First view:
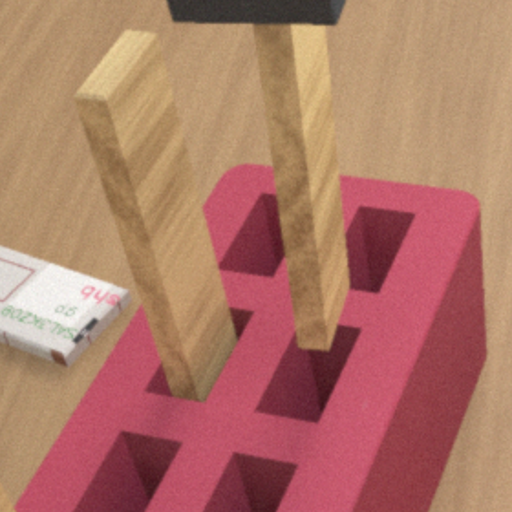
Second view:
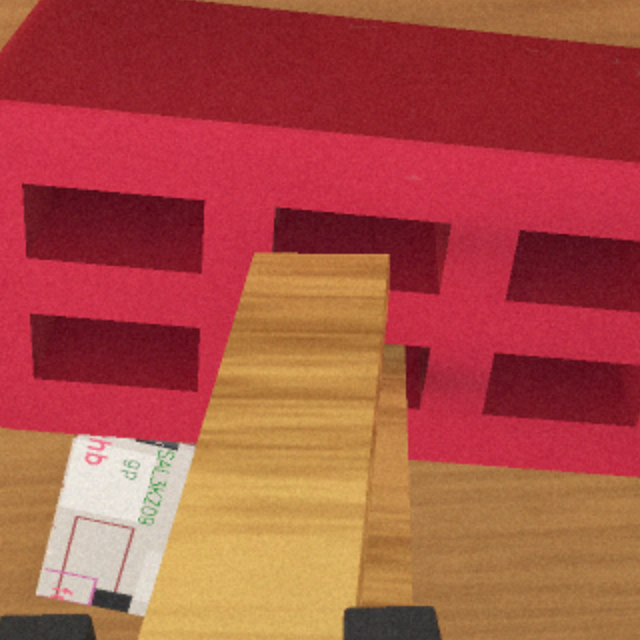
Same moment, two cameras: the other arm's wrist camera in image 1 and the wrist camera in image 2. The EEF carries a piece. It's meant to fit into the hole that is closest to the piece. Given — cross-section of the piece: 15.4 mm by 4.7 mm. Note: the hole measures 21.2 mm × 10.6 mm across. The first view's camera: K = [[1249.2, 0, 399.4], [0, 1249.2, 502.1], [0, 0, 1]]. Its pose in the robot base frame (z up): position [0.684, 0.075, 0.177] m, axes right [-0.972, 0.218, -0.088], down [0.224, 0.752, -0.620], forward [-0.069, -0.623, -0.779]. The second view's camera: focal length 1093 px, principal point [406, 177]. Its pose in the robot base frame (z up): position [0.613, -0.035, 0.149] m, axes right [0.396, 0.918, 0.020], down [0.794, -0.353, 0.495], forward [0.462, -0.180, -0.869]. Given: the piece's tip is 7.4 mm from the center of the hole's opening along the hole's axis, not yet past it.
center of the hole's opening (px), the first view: [309, 369]
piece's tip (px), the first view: [324, 318]
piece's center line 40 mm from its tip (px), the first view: [297, 83]
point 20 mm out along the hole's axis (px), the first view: [289, 272]
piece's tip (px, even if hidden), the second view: [322, 269]
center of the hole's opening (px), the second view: [359, 252]
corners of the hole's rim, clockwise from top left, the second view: [275, 207], [451, 223], [439, 294], [269, 279]
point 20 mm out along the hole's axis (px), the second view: [356, 356]
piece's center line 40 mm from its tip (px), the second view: [272, 529]
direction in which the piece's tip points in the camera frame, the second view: [0.04, -0.47, 0.88]
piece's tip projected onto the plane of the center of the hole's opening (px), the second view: [325, 234]
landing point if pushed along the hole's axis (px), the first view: [330, 352]
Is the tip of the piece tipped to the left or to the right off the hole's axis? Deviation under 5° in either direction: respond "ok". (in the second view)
ok
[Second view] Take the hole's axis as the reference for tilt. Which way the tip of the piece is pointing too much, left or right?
It points too much to the right.
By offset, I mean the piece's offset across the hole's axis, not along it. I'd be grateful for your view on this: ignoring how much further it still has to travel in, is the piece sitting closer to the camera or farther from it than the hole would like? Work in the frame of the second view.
closer
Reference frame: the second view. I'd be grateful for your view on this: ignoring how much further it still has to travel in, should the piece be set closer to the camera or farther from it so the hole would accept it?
farther
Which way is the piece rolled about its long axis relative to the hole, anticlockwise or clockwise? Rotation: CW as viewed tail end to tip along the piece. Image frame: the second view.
anticlockwise
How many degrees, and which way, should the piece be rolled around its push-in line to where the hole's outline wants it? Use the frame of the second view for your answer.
8° clockwise.
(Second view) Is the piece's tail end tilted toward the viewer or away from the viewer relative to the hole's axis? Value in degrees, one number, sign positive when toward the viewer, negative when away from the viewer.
2
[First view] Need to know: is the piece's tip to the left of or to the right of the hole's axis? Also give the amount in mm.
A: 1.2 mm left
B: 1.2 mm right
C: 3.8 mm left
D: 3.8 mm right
D
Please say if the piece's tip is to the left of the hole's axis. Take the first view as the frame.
no
